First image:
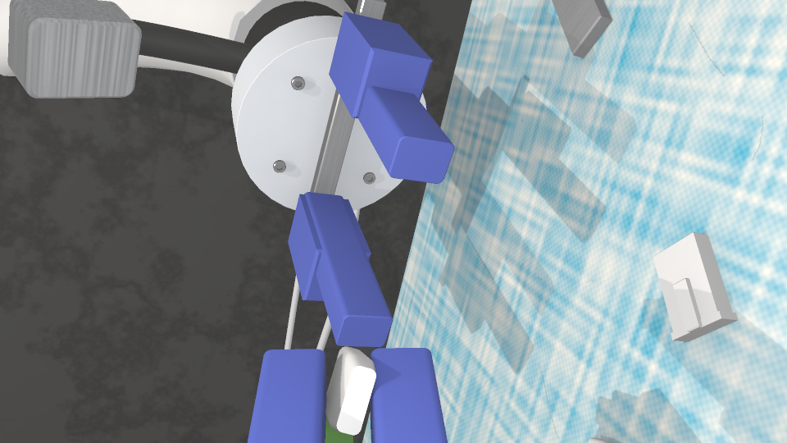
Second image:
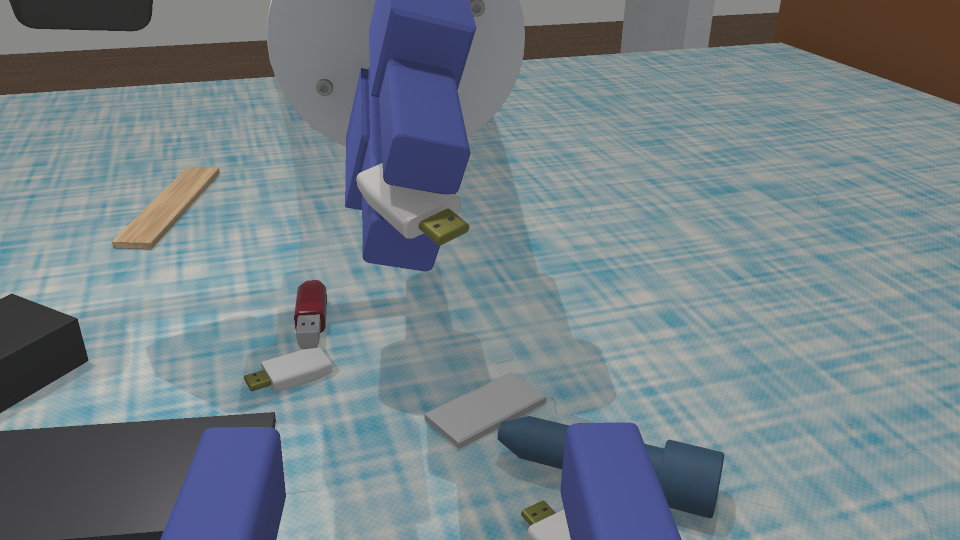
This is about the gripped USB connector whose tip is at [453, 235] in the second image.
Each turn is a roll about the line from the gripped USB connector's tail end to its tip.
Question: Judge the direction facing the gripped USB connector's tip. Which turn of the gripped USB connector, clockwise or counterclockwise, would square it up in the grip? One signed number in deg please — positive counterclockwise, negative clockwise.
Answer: -16.8
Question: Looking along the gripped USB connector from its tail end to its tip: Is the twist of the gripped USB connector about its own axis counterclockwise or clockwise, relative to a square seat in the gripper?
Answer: clockwise
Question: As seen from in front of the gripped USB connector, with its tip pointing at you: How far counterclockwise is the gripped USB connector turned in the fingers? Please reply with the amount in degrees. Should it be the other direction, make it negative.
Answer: 16.8
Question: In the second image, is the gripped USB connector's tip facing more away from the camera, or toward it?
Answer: toward
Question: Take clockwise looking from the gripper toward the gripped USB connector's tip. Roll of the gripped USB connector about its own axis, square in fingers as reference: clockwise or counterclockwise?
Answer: clockwise
